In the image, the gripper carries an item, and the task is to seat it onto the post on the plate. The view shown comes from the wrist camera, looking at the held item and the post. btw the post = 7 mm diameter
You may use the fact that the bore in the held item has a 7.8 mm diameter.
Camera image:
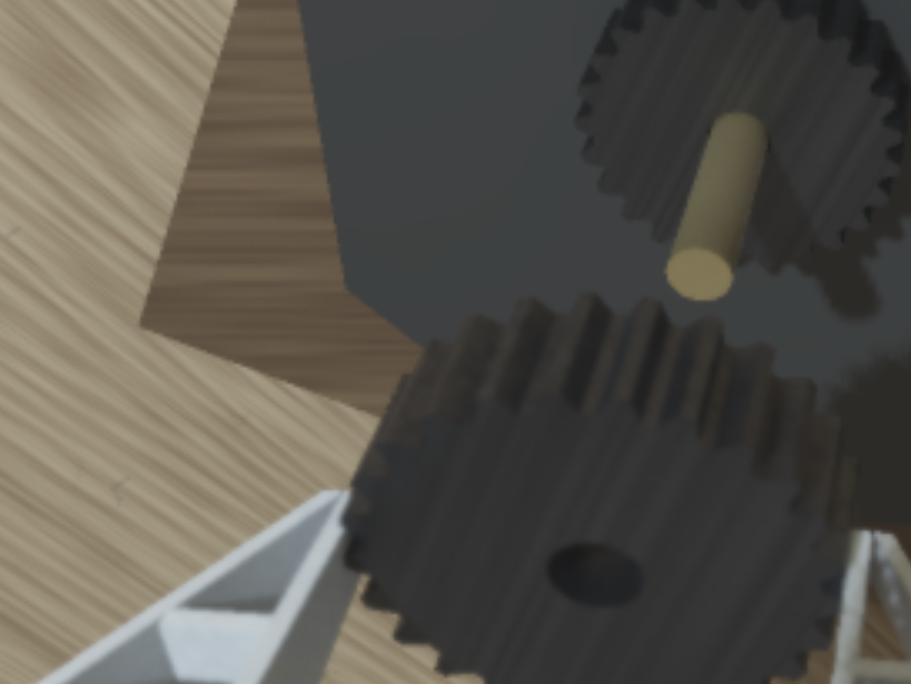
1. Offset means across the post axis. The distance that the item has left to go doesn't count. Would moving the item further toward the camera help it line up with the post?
No
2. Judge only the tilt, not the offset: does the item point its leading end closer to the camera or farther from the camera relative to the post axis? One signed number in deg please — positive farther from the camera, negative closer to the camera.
-1
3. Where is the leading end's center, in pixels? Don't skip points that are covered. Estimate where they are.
(626, 472)
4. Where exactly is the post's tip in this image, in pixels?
(699, 274)
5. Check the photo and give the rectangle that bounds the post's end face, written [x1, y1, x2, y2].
[666, 249, 732, 300]
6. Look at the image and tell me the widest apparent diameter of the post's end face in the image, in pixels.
66 px
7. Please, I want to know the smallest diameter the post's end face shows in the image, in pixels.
50 px
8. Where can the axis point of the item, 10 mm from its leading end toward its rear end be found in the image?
(599, 563)
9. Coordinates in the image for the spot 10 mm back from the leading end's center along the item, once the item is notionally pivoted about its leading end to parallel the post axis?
(599, 562)
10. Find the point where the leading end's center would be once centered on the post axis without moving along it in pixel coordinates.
(622, 533)
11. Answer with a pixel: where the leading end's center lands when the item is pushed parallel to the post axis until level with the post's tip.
(704, 218)
